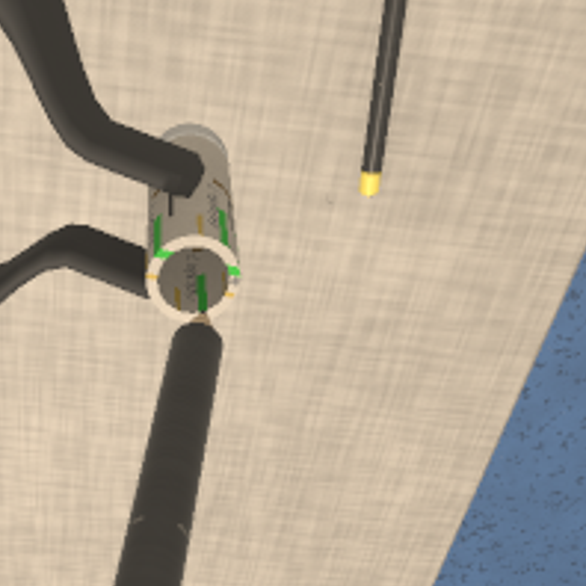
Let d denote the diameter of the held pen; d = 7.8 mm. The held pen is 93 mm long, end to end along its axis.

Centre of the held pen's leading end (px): [203, 312]
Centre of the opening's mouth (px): [193, 280]
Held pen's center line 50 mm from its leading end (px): [159, 527]
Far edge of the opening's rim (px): [195, 312]
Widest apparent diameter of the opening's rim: 72 px
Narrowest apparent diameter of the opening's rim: 66 px
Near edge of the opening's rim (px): [191, 246]
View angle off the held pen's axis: 31 degrees
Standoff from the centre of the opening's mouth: 12.6 mm
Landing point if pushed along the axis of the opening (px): [201, 270]
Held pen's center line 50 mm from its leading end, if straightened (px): [216, 530]
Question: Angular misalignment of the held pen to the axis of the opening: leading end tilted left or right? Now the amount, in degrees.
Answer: Right, 8 degrees
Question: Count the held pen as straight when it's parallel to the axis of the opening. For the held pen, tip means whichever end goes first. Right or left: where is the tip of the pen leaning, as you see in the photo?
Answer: right
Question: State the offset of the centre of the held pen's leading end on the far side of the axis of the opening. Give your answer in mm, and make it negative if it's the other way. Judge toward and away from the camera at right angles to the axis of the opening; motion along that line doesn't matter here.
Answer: -1.6
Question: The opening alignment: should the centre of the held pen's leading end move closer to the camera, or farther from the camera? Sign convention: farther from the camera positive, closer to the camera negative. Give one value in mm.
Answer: 1.6
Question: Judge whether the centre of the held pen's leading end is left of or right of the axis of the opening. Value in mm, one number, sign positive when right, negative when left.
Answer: 1.4
